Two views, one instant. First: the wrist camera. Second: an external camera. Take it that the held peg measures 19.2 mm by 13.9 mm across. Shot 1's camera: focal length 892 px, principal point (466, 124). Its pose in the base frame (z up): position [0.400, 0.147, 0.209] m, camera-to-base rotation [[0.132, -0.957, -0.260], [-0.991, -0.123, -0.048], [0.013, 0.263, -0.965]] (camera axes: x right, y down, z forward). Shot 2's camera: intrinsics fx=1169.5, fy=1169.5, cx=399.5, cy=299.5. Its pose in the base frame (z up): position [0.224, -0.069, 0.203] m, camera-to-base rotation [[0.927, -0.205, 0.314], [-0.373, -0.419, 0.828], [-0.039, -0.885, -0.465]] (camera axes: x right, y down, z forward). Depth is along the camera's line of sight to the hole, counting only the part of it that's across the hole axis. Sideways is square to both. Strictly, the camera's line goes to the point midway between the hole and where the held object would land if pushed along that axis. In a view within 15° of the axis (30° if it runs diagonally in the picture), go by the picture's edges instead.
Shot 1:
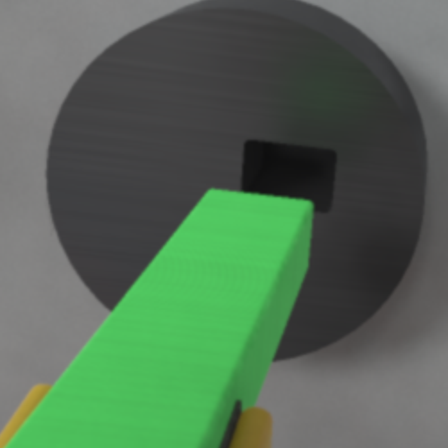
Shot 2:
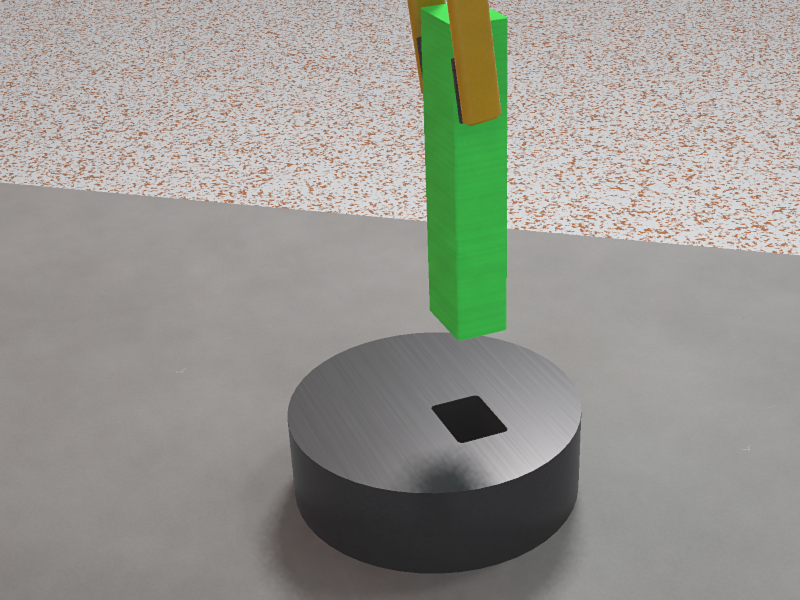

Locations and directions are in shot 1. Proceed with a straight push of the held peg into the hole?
Yes. It's lined up and straight, so push it straight in.
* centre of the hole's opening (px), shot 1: (288, 176)
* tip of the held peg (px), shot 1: (258, 230)
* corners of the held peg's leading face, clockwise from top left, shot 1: (207, 188), (313, 201), (307, 271), (203, 259)
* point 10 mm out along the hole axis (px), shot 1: (279, 192)
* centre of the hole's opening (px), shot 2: (468, 418)
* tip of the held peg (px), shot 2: (467, 319)
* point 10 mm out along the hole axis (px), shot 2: (468, 387)
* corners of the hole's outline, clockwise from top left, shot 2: (429, 406), (477, 394), (509, 430), (459, 444)
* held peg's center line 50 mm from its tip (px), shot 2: (464, 136)
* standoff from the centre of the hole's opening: 31 mm
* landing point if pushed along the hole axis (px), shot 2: (468, 418)
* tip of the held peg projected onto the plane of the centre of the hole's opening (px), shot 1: (288, 176)
